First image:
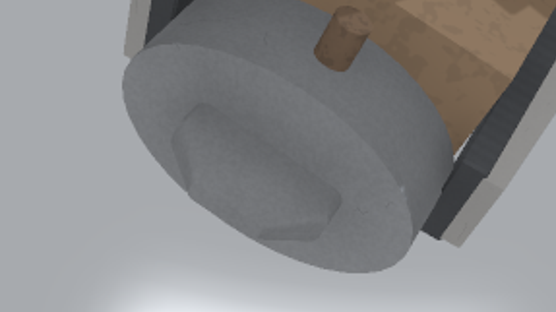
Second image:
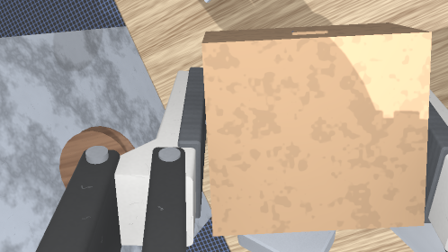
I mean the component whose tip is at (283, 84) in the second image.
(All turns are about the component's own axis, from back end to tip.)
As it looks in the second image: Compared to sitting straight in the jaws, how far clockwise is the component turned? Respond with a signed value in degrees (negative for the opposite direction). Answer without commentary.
-4.2
